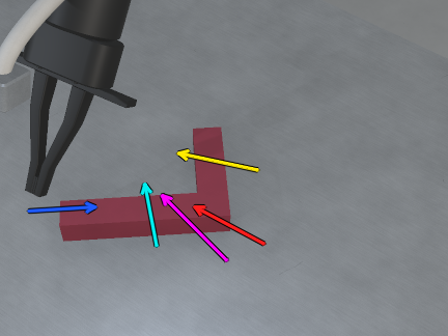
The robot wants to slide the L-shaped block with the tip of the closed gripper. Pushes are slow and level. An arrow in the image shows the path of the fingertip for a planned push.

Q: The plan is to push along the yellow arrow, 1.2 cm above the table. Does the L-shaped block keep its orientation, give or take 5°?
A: No
